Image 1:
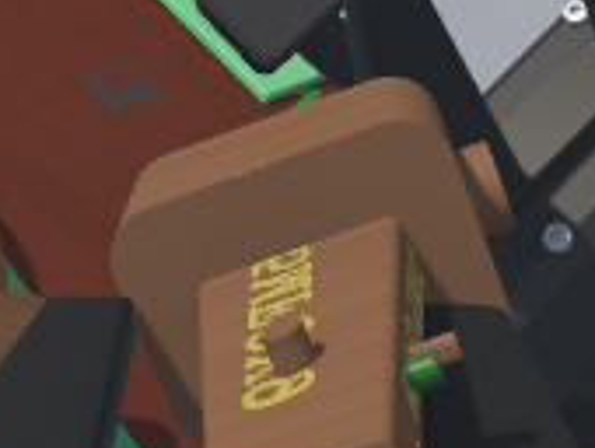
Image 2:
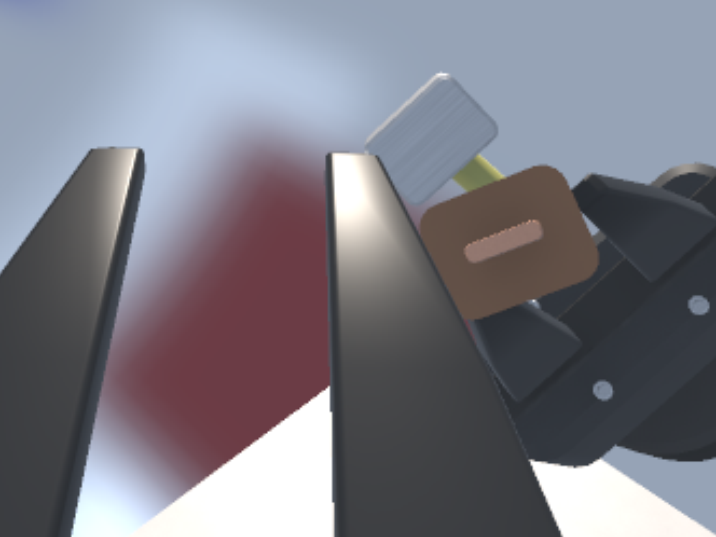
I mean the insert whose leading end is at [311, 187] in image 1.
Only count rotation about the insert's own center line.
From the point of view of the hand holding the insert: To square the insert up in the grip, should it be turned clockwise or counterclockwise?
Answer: Clockwise
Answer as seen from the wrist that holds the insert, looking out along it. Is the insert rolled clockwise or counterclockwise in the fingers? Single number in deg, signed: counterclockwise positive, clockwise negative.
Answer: 21
